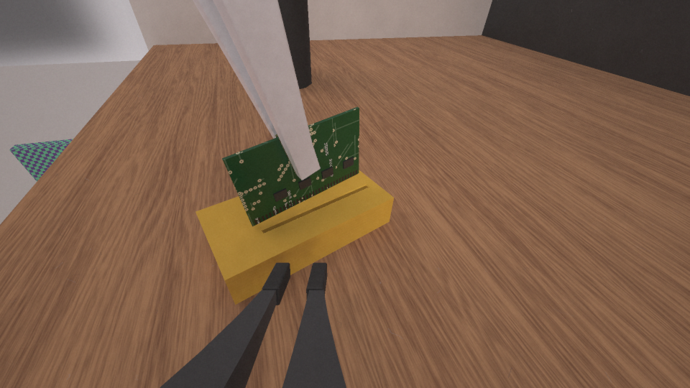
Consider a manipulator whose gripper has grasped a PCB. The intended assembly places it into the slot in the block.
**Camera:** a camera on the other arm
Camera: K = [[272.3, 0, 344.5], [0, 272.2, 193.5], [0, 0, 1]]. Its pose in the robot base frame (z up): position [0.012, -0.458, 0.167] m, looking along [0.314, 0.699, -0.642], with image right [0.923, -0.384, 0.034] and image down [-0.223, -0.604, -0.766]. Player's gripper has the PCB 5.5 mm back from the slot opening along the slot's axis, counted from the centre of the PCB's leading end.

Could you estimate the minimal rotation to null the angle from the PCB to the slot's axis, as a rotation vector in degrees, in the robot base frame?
[-4, 6, 0]
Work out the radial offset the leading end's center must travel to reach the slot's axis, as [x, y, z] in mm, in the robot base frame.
[5.2, -3.2, 0.0]
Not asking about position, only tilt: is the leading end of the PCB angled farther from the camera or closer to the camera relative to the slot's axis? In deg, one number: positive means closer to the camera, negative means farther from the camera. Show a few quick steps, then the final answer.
Leading end at x=309, y=197
10 mm back along its center line: x=307, y=184
If it were straight, that would be at x=308, y=183
The difference has a component of 1.0 px closer to the camera
At about 1.14 px/mm, that's 1.0 / 1.14 = 0.9 mm
Its tail end leans asin(0.9 / 10) = 5° that way, so its leading end points farther from the camera
So: -5
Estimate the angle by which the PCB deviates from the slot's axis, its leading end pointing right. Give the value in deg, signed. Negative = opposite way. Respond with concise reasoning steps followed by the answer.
Leading end at x=309, y=197
10 mm back along its center line: x=307, y=184
If it were straight, that would be at x=308, y=183
The difference has a component of 1.4 px left
At about 1.87 px/mm, that's 1.4 / 1.87 = 0.7 mm
Its tail end leans asin(0.7 / 10) = 4° that way, so its leading end points right
So: 4
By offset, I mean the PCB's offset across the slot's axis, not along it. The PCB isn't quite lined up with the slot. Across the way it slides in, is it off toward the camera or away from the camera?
away
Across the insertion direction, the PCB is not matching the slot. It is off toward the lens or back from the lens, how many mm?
Back from the lens, 1.7 mm.
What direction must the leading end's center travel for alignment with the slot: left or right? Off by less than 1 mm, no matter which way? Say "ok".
Right
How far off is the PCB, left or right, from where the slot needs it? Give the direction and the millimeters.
5.9 mm left
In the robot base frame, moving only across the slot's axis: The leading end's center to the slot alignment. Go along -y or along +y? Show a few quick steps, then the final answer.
Move right ≈ 5.9 mm, along [0.96, -0.28, 0.00]
Move farther from the camera ≈ -1.7 mm, along [0.28, 0.96, 0.00]
y: 5.9 × -0.28 + -1.7 × 0.96 = -3.3 mm
So: -y
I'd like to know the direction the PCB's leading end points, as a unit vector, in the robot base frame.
[0.10, 0.06, -0.99]
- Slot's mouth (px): x=320, y=205
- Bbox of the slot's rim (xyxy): [263, 184, 367, 231]
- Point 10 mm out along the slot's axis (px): x=320, y=192
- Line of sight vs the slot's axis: 48 deg
